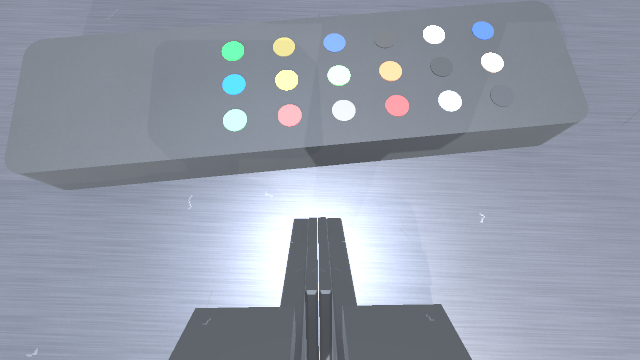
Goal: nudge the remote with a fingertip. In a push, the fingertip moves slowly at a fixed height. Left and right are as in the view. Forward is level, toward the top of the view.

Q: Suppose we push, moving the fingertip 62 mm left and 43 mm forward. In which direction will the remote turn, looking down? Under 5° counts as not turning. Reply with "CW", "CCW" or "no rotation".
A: CW
